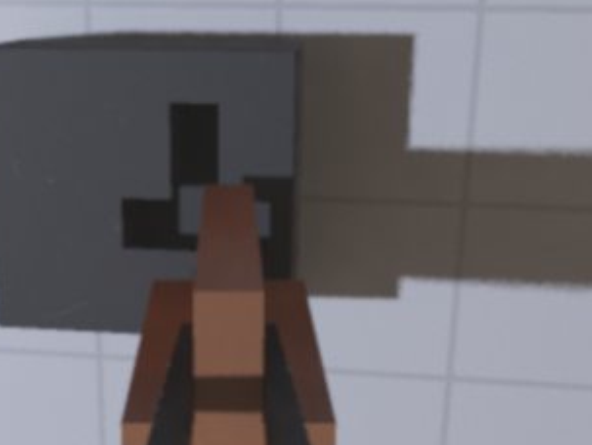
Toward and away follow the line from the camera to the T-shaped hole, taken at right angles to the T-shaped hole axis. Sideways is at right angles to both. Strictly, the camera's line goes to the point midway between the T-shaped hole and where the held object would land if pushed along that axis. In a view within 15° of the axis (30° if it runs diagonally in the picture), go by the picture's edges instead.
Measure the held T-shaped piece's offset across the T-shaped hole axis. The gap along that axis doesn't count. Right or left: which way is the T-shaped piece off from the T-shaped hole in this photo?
It's off to the right.

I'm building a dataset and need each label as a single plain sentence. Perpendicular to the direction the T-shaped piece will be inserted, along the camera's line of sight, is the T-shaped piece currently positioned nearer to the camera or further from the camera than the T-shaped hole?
It is positioned further from the camera.

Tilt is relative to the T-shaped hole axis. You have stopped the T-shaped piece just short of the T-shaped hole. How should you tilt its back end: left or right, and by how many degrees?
Left, 8°

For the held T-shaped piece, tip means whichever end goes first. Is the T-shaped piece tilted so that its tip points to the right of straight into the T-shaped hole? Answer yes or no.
no
